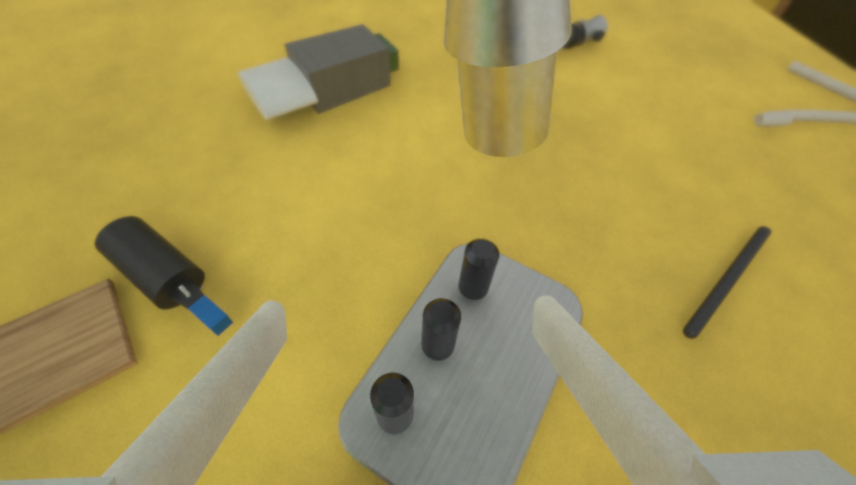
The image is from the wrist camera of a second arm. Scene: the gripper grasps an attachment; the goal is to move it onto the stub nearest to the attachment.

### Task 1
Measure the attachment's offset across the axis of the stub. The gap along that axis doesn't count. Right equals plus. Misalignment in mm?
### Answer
-2 mm

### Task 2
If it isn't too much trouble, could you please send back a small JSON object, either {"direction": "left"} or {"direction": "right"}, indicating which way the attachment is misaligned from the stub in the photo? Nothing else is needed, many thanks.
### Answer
{"direction": "left"}

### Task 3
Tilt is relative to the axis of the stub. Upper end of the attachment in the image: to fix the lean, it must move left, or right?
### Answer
right

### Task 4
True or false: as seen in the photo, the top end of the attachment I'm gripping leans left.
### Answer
True
